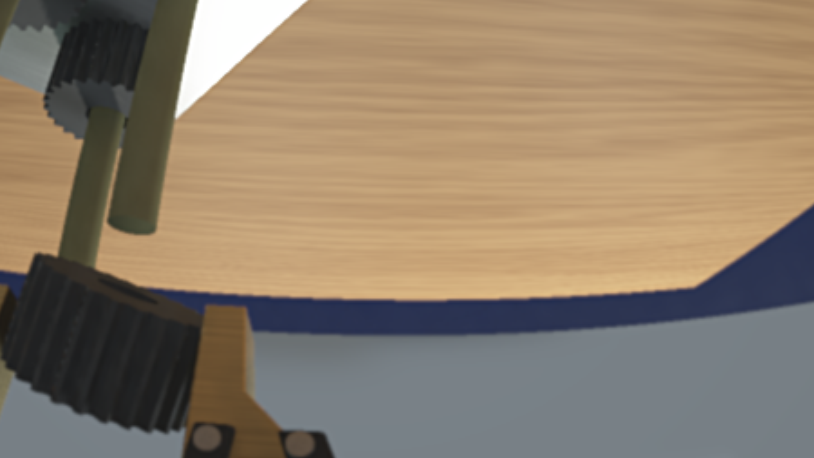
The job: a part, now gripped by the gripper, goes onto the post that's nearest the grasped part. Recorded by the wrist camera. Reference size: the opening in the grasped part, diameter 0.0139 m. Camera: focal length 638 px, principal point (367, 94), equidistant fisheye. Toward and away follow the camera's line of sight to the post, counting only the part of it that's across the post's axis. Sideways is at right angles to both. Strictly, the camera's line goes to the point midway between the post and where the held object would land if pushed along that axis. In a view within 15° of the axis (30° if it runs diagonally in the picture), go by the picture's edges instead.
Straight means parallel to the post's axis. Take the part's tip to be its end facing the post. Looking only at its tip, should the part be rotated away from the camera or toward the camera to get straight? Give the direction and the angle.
Away from the camera, 21.1°

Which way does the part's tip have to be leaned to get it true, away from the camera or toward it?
Away

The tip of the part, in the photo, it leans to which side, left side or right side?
right

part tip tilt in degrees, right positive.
11.5

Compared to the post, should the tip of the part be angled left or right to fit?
Left.

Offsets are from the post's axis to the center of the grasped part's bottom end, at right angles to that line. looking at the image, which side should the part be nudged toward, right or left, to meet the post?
left

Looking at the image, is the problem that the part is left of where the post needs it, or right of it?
It's right of it.
